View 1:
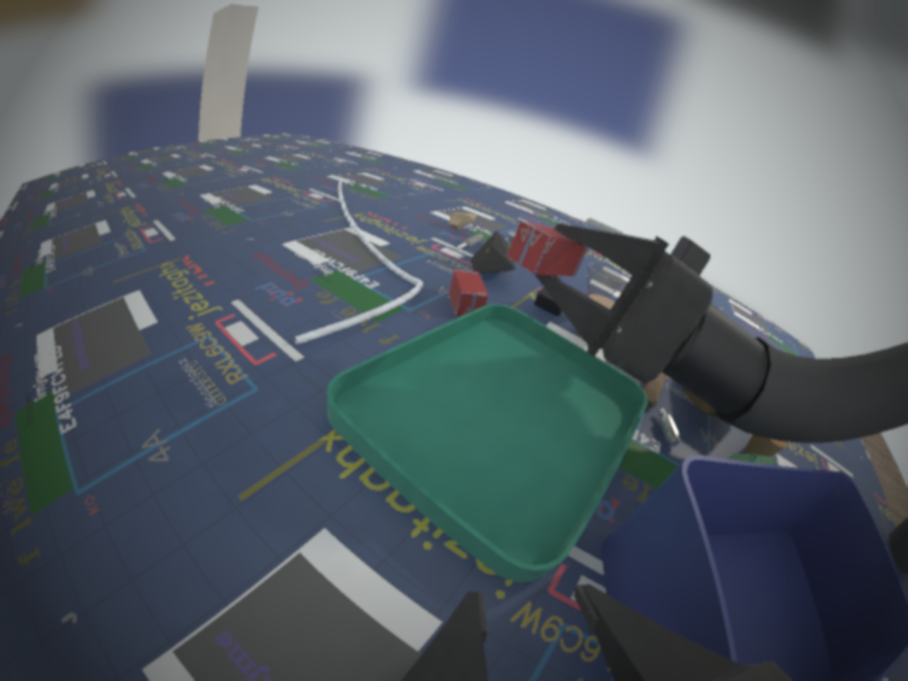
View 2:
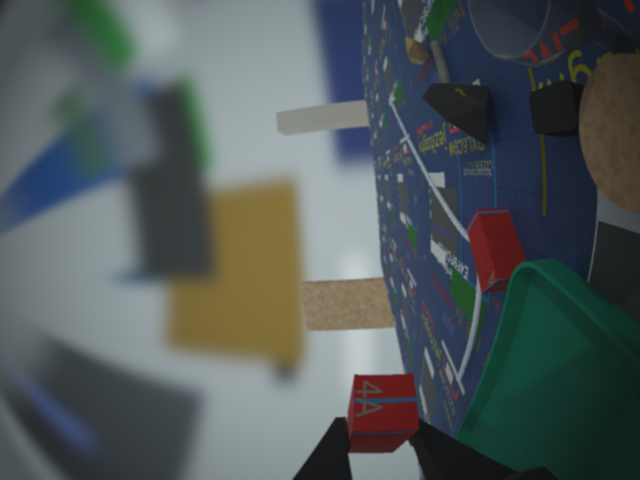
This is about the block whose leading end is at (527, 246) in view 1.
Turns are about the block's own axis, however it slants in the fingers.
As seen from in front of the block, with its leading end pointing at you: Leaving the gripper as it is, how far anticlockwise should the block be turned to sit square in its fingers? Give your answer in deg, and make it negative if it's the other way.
-5
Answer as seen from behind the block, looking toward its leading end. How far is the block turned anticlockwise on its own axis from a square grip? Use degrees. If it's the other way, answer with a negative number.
-5
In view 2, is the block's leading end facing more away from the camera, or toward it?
Away
